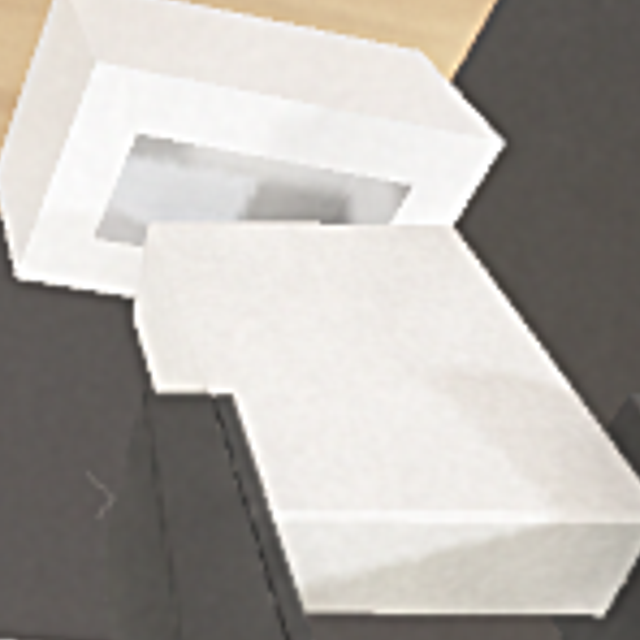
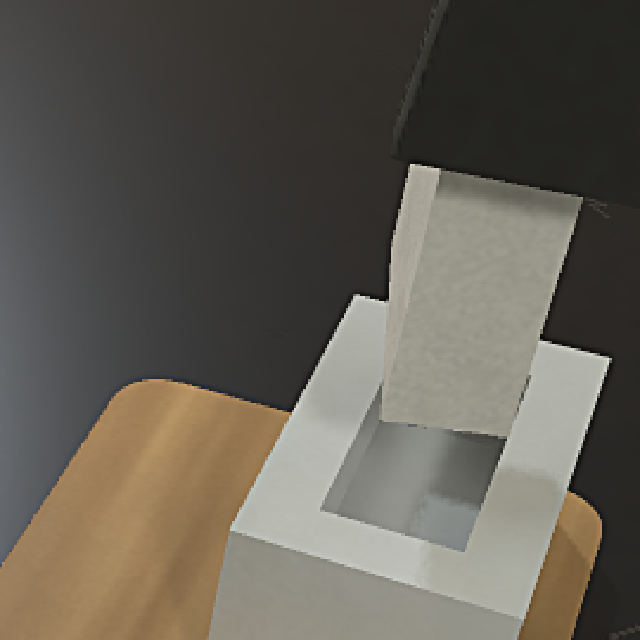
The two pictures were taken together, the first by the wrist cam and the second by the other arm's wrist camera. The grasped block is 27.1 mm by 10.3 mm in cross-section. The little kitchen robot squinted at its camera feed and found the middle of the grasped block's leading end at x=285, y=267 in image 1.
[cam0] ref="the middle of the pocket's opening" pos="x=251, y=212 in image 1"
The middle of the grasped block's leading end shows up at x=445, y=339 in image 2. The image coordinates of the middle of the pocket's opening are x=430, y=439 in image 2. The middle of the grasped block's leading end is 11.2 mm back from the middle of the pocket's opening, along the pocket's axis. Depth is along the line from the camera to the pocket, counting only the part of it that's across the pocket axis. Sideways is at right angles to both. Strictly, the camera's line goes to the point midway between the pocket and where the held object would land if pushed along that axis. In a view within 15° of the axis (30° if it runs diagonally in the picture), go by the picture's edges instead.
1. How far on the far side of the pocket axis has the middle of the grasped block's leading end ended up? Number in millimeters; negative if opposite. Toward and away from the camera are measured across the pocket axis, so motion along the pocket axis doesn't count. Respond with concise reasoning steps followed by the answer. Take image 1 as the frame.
Image 1: leading end at x=285, y=267, pocket at x=251, y=212
Image 2: leading end at x=445, y=339, pocket at x=430, y=439
Let g be the gap along the axis, d the offset away from image 1's camera, and s the offset to the right in image 1
s ≈ 0.4 mm
In image 1 it looks 6.0 mm out along the axis: 0.62 g + 0.79 d = 6.0
In image 2 it looks -1.1 mm across the axis (right is positive): 0.75 d - 0.66 s = -1.1
Solving: g = 11.1 mm, d = -1.1 mm
So: -1.1

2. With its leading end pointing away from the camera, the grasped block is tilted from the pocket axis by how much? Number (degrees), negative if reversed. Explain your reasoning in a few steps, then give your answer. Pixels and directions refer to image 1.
Leading end at x=285, y=267
30 mm back along its center line: x=403, y=503
If it were straight, that would be at x=415, y=508
The difference has a component of 8.7 px toward the camera
At about 8.88 px/mm, that's 8.7 / 8.88 = 1.0 mm
Its back end leans asin(1.0 / 30) = 2° that way, so its leading end points away from the camera
So: 2

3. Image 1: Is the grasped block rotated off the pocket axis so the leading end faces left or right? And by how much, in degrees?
Right, 1 degree

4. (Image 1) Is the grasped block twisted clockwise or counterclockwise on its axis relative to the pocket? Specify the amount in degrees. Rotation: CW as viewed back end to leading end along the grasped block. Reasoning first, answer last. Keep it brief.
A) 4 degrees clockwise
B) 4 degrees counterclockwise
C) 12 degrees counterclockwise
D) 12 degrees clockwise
Across its leading end, its midline runs from x=145, y=266 to x=426, y=268
Matched to the pocket, that would run from x=153, y=241 to x=414, y=292
So it's rolled about 12° counterclockwise
So: C
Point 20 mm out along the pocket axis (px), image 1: x=317, y=337
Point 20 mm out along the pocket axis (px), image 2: x=484, y=253
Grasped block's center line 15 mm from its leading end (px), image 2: x=484, y=191
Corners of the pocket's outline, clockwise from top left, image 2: x=401, y=341, x=532, y=374, x=463, y=552, x=319, y=509
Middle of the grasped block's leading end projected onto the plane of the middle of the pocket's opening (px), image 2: x=417, y=439
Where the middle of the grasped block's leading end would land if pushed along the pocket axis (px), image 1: x=250, y=202
